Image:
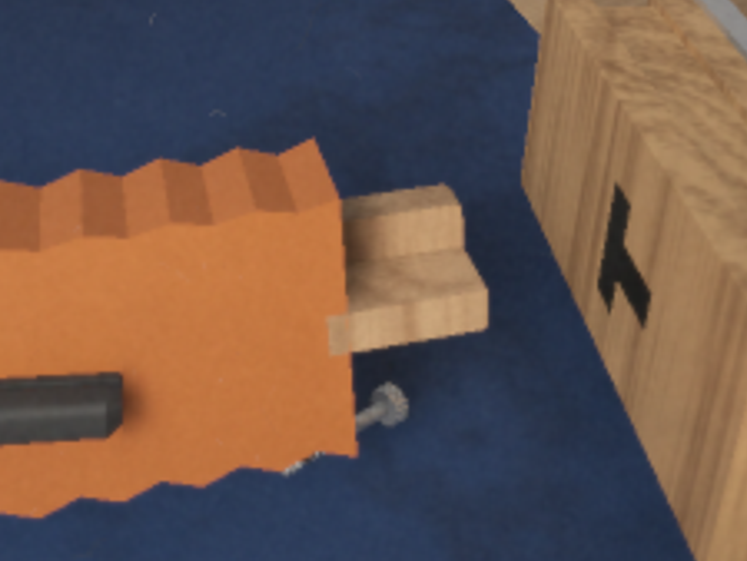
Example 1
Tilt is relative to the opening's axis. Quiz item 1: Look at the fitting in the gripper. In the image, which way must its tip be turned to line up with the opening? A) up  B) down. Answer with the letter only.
B
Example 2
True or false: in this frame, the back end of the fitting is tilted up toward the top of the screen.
False
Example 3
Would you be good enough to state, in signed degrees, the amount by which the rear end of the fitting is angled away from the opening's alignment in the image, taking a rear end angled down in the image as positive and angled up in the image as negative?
+7°
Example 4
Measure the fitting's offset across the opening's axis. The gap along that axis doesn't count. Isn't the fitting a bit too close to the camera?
Yes
